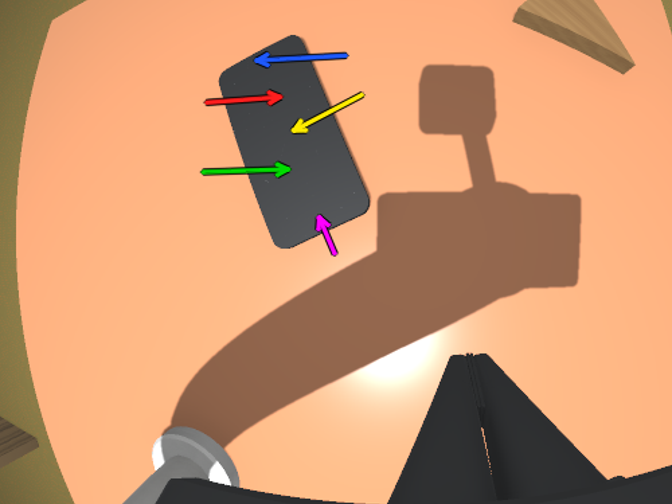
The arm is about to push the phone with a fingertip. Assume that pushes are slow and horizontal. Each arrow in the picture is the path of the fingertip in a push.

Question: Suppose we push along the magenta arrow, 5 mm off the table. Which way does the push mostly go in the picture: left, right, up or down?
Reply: up

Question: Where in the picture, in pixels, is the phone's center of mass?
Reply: (286, 134)

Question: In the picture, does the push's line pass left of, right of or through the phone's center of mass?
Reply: Through it

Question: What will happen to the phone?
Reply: It slides along with almost no turn.
